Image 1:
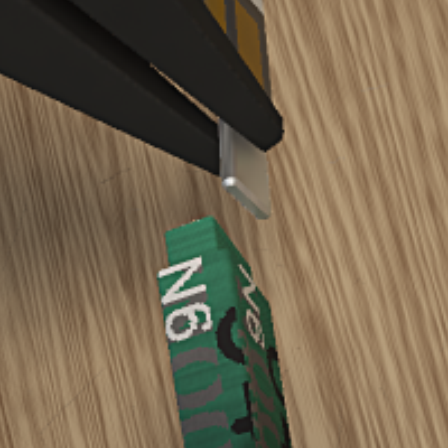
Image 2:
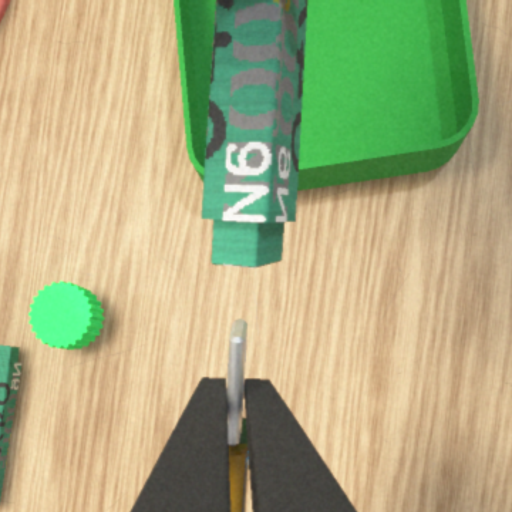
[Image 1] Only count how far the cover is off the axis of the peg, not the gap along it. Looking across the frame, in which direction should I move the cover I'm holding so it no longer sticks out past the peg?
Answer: To the right.
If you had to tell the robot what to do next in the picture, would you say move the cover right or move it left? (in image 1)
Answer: I'd say move it right.
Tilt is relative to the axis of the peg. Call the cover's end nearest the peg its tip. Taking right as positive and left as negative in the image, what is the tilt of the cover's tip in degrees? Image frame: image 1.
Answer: -5°
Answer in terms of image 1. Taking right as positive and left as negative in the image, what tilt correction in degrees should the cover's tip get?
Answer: 5°
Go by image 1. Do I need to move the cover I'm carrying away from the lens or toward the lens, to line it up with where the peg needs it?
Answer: I need to move it away from the lens.
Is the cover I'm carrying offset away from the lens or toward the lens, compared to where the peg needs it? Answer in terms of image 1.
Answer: It's offset toward the lens.
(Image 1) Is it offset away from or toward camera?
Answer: Toward
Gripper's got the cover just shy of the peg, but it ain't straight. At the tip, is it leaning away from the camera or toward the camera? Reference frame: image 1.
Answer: Toward
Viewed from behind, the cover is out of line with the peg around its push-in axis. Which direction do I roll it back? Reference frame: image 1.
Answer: Counterclockwise
